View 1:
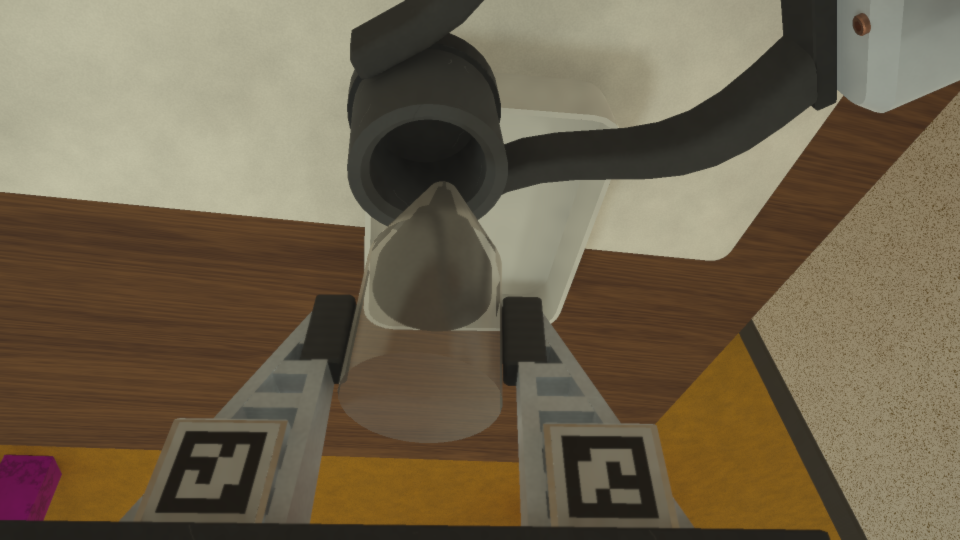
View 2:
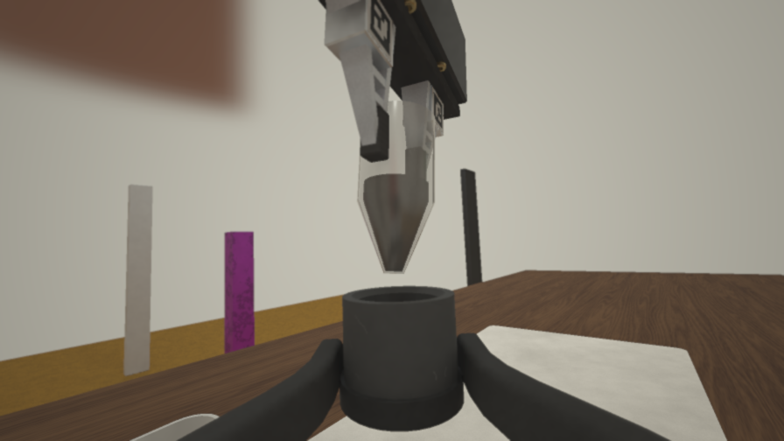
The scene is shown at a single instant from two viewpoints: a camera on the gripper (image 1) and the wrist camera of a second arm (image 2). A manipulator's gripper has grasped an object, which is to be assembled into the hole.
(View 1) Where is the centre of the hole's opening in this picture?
(428, 175)

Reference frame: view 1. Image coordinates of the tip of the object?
(443, 193)

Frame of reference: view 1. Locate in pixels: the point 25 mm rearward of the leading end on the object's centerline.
(434, 269)

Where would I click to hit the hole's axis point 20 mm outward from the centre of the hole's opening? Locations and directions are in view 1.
(432, 231)

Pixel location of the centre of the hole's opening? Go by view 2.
(398, 293)

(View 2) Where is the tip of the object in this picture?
(393, 273)

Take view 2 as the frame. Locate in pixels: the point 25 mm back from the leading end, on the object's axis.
(395, 202)

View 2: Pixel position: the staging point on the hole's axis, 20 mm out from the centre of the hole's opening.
(396, 236)

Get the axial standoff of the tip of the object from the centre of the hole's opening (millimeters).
7.1

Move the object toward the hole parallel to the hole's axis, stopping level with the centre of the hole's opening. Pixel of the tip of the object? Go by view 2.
(394, 294)

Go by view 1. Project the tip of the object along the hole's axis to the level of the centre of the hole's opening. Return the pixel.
(441, 174)

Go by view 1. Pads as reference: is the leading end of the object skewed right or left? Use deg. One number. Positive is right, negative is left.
1

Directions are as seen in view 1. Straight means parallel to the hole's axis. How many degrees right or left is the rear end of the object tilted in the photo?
7° left.

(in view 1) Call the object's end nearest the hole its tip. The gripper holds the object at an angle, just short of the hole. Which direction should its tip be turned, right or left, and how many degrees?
Left, 7 degrees

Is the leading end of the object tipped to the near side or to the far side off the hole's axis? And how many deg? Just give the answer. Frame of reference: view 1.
1° to the far side

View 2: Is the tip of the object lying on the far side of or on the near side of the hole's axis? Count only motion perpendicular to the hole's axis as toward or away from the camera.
Near side

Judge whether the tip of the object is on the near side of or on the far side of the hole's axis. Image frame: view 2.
Near side
